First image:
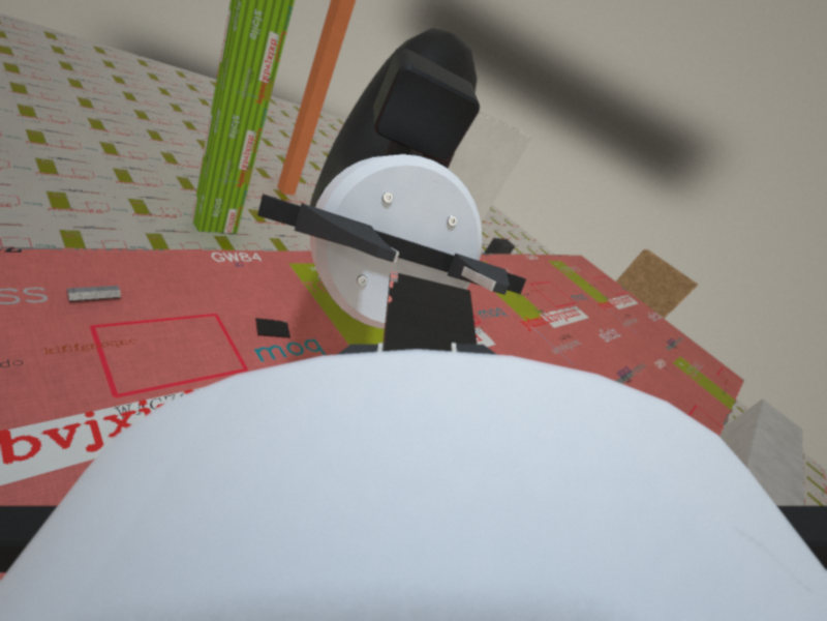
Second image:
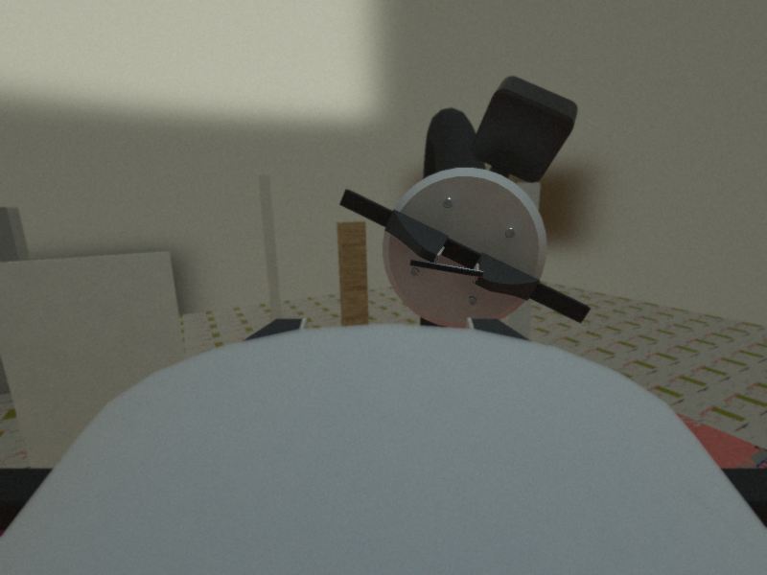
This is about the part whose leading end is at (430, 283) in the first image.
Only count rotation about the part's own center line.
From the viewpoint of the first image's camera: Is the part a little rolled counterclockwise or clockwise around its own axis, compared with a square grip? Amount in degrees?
clockwise, 17 degrees
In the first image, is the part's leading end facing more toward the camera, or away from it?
away
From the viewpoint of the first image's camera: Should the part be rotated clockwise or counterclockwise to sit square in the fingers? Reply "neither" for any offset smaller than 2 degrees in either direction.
counterclockwise
